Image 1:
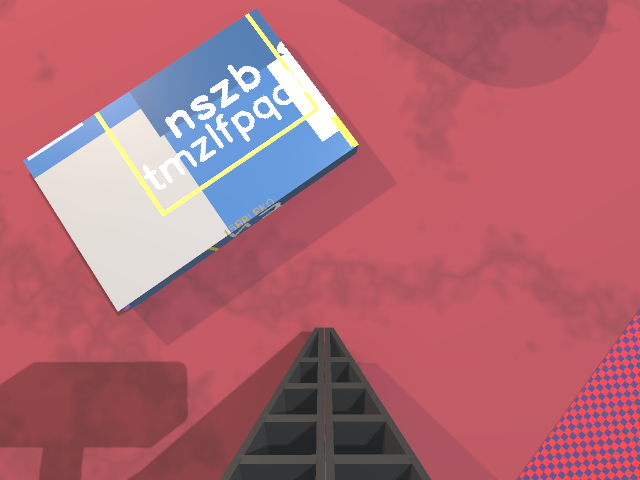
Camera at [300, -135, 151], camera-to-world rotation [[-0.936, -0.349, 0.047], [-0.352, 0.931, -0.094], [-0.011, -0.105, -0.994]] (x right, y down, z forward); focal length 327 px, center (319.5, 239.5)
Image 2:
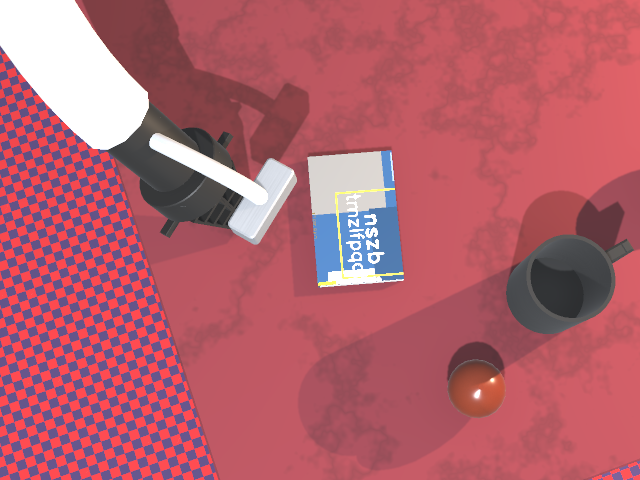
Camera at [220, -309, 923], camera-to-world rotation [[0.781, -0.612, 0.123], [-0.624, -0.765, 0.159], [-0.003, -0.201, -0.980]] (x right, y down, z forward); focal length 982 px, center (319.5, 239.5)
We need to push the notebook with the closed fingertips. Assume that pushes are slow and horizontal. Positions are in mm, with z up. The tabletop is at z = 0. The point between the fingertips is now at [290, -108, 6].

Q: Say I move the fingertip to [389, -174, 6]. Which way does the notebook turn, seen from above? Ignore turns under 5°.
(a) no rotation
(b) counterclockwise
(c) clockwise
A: a

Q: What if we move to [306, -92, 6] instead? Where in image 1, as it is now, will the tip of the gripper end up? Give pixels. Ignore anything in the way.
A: [277, 364]
